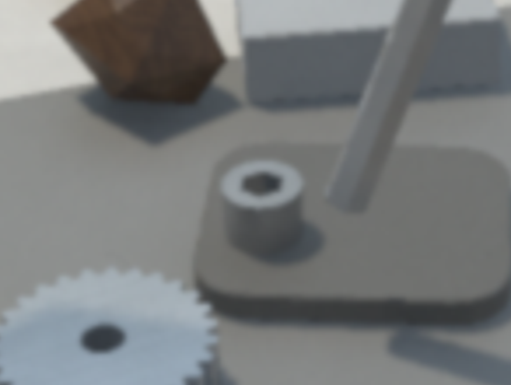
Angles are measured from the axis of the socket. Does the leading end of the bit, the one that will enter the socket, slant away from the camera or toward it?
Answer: away

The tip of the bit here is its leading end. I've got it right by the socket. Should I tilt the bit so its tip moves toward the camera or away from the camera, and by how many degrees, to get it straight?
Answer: Tip toward the camera, 3°

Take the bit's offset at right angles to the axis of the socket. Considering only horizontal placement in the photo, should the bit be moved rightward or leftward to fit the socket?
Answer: It should be moved leftward.

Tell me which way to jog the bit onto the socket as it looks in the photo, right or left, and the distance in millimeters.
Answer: Left, 15.8 millimeters

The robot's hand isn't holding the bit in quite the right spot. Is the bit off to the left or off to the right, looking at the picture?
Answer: It's off to the right.

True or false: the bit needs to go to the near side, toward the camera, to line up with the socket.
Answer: False

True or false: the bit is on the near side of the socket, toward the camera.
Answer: True

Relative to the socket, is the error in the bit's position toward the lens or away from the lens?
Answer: Toward the lens

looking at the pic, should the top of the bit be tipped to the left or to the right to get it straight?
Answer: left
